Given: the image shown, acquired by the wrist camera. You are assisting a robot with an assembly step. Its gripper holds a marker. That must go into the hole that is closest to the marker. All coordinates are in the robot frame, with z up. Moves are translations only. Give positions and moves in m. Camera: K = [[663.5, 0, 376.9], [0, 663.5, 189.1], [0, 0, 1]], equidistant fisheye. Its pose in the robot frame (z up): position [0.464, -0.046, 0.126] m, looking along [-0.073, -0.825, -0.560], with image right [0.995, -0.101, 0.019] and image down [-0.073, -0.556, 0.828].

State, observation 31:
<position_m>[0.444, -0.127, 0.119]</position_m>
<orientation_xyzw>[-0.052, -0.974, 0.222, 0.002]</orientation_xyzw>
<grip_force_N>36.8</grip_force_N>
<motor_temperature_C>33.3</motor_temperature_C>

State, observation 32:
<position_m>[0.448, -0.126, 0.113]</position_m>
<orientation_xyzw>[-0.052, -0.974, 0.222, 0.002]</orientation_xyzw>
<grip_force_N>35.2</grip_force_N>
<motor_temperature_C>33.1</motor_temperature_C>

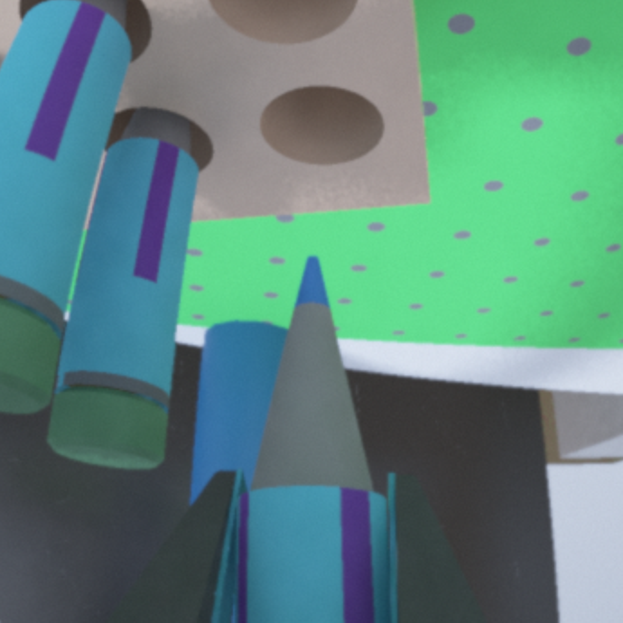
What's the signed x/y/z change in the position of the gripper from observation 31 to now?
[0.004, 0.001, -0.006]
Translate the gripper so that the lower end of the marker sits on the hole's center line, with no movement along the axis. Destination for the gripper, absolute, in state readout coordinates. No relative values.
[0.448, -0.132, 0.113]
